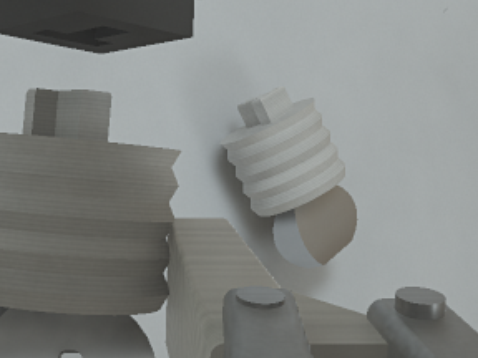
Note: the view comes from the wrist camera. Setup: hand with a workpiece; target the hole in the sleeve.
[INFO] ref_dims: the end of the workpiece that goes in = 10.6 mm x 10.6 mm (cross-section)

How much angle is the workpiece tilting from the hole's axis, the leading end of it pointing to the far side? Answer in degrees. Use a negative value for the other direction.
-4
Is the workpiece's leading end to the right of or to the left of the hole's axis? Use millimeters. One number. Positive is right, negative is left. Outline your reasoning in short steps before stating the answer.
Leading end at (79, 92), hole at (90, 34)
Gap along the axis ≈ 7.4 mm
Pushed straight in, it lands at (82, 36)
Its miss has a component of 7.4 px left
Scale that way ≈ 7.65 px/mm
Offset = 7.4 / 7.65 = 1.0 mm
Answer: -1.0
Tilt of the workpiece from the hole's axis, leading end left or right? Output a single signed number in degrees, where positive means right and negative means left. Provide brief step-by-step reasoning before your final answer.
Leading end at (79, 92)
30 mm back along its center line: (58, 324)
If it were straight, that would be at (66, 327)
The difference has a component of 8.6 px left
At about 7.9 px/mm, that's 8.6 / 7.9 = 1.1 mm
Its back end leans asin(1.1 / 30) = 2° that way, so its leading end points right
Answer: 2
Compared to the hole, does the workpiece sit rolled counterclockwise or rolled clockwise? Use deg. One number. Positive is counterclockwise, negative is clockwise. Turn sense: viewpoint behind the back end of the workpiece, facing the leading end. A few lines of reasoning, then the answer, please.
Across its leading end, its midline runs from (43, 87) to (114, 96)
Matched to the hole, that would run from (48, 87) to (109, 96)
So it's rolled about 13° counterclockwise
Answer: 13
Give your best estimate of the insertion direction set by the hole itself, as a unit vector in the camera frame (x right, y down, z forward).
[0.05, -0.99, 0.16]
